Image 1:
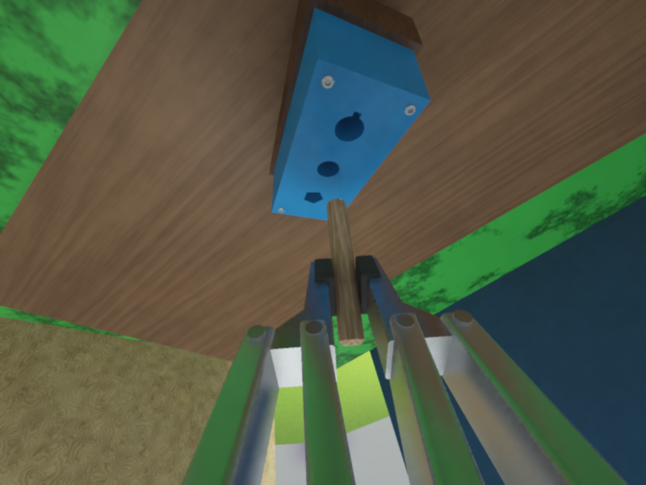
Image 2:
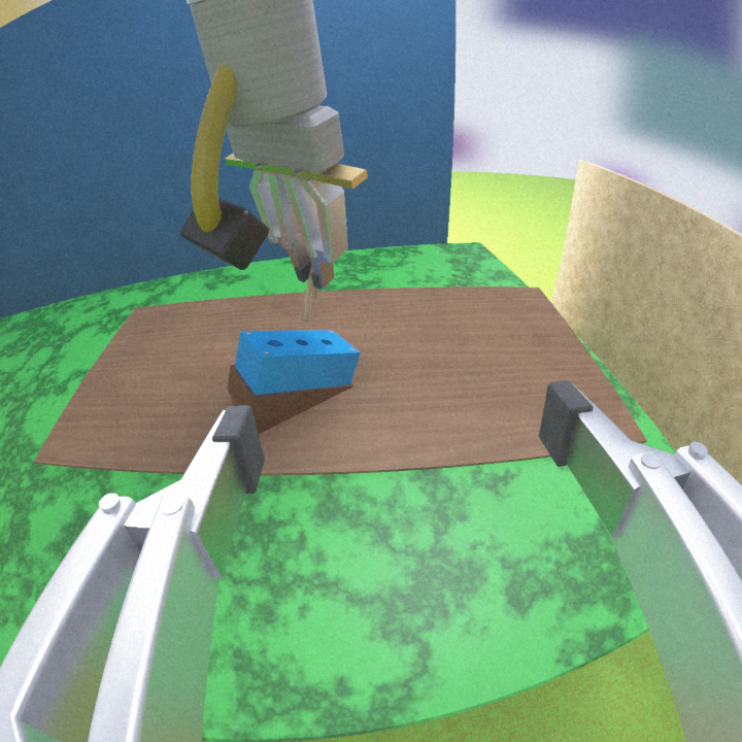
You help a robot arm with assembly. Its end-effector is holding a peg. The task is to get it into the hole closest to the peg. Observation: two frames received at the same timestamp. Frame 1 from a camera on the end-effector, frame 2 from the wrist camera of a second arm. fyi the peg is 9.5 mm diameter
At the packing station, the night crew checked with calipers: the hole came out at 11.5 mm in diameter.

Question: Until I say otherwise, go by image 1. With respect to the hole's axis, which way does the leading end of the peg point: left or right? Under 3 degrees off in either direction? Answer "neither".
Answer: neither
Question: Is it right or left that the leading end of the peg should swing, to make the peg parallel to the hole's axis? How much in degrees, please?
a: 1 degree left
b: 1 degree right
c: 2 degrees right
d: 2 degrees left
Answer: c
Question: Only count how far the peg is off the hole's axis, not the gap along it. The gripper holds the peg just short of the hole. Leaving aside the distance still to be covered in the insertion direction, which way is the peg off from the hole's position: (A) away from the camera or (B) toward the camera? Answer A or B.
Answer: A
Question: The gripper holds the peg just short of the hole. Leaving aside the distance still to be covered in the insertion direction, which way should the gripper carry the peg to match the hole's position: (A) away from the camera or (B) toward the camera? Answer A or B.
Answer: B
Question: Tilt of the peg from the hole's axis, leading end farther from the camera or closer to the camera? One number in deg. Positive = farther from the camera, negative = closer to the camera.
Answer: 2
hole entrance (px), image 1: (328, 169)
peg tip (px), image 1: (336, 202)
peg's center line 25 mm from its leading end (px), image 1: (341, 249)
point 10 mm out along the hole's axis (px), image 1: (329, 185)
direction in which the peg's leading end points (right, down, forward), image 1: [-0.07, -0.89, 0.46]
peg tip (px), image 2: (305, 319)
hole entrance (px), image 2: (302, 342)
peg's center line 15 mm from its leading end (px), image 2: (309, 302)
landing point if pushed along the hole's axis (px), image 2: (300, 341)
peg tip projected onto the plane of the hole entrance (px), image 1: (333, 170)
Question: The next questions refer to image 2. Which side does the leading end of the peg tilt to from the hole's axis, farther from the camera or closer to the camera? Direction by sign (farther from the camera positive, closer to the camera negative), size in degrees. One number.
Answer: 1
